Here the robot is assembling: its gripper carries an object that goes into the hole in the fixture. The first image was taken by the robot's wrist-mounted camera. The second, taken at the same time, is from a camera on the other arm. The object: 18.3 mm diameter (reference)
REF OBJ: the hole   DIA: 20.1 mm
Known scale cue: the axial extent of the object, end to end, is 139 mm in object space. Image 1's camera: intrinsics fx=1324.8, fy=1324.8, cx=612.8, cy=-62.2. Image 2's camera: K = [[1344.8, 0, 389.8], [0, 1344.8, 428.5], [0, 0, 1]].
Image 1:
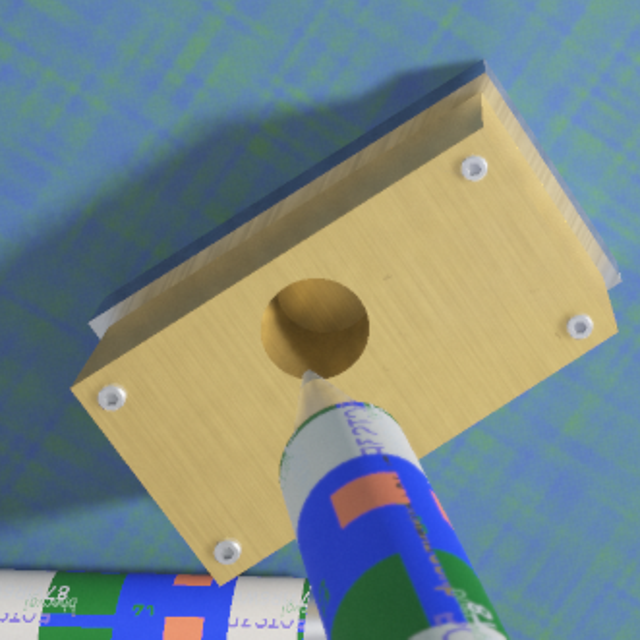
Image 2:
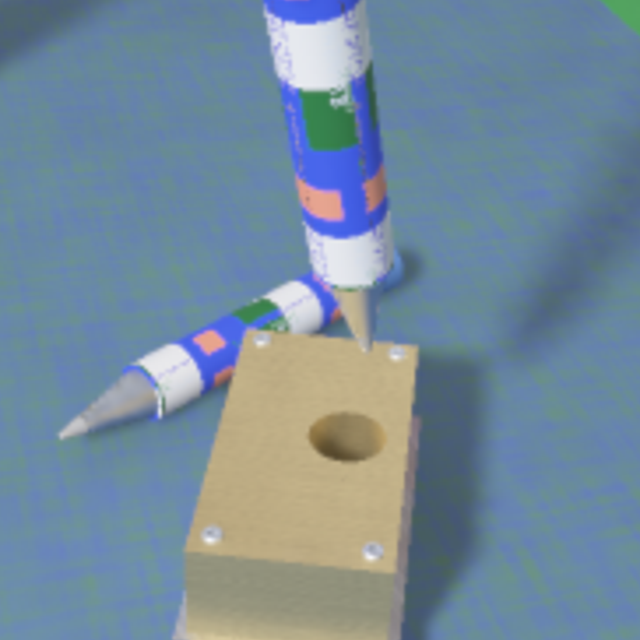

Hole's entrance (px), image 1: [315, 329]
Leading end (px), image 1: [308, 375]
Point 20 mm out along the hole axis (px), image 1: [302, 377]
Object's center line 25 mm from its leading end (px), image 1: [337, 446]
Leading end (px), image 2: [367, 350]
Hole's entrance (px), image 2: [347, 436]
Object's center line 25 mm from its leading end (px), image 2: [355, 276]
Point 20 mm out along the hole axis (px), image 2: [351, 374]
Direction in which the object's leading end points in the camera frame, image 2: [0.09, 0.61, 0.79]
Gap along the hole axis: 31.3 mm
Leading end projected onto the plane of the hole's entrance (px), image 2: [359, 450]
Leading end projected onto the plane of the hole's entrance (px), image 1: [327, 300]

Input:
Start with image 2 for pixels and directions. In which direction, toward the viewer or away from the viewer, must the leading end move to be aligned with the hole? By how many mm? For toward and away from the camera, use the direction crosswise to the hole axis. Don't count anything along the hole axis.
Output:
5.1 mm away

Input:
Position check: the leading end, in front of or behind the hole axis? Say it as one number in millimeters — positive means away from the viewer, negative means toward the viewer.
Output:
-5.1

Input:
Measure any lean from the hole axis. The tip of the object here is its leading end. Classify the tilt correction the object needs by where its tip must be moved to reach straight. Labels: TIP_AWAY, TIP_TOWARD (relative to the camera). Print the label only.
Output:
TIP_TOWARD

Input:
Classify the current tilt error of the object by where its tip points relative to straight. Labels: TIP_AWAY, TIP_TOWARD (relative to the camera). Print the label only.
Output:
TIP_AWAY

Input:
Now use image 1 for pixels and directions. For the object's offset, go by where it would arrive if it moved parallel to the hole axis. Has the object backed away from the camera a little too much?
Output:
No
